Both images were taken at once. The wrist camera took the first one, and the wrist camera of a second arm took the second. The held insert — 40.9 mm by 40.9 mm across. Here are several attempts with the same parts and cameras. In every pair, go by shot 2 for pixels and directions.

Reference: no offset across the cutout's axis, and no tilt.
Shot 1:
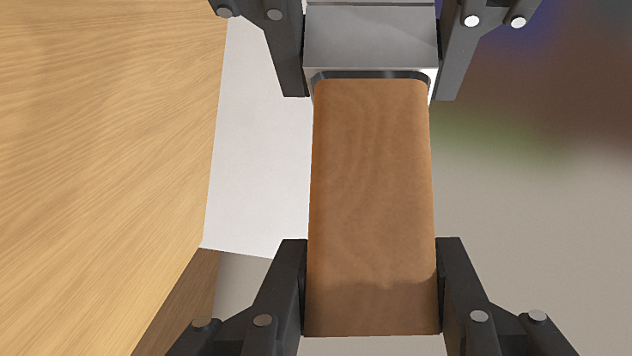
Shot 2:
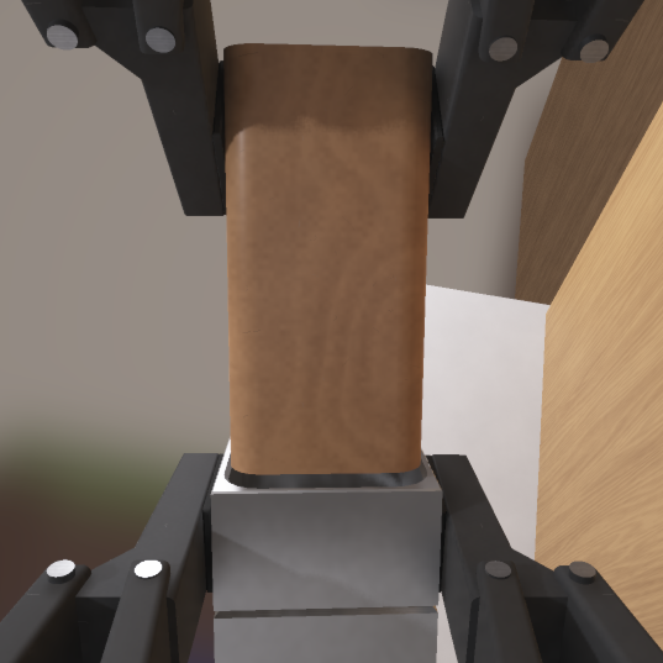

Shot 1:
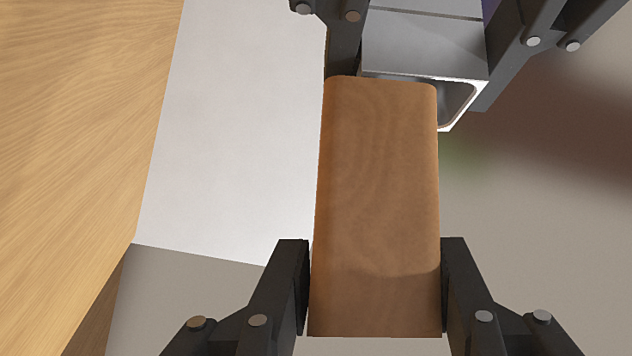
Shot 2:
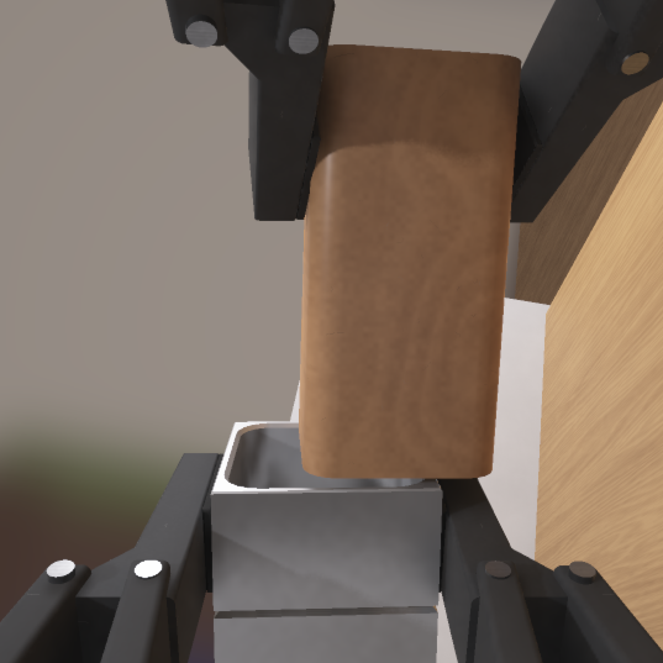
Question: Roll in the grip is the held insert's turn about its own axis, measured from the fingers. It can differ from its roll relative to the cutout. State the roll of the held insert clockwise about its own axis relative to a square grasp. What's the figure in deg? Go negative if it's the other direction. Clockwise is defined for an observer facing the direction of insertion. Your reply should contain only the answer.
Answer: +7

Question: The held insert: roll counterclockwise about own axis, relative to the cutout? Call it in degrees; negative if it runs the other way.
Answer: +2

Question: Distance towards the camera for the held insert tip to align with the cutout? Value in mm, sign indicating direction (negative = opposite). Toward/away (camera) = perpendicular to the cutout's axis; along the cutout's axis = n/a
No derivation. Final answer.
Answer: -1

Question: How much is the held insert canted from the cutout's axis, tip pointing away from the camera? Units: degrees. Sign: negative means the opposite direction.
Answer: -1

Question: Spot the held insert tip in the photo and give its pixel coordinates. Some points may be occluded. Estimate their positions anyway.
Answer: (387, 446)

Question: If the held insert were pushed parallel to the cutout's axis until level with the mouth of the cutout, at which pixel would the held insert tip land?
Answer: (387, 453)

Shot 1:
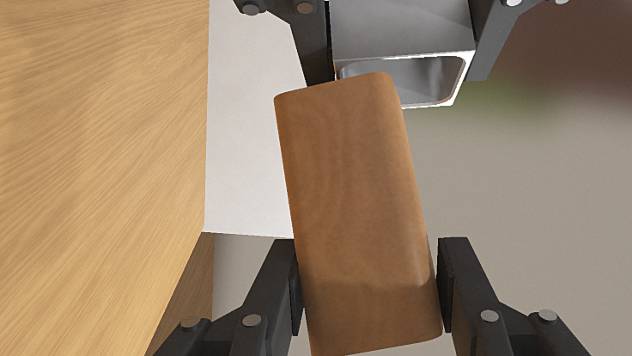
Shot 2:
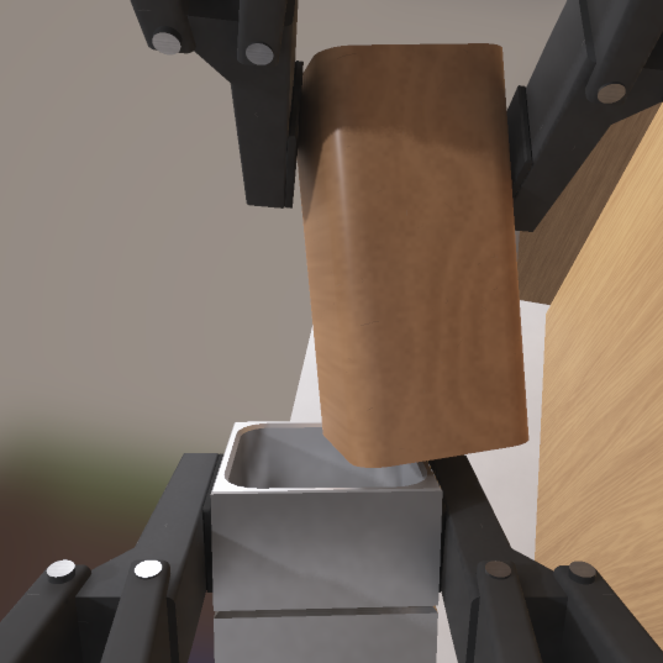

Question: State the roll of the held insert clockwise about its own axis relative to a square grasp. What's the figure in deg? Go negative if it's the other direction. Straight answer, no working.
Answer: -10

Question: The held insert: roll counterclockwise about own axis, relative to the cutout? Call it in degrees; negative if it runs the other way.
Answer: +11

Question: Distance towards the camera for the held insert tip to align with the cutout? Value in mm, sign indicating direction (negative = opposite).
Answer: +3

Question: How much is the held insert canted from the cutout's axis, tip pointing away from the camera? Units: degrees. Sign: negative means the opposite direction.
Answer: -4

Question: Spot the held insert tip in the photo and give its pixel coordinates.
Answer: (419, 435)

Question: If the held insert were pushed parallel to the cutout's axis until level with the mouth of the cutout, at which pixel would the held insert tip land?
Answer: (418, 449)
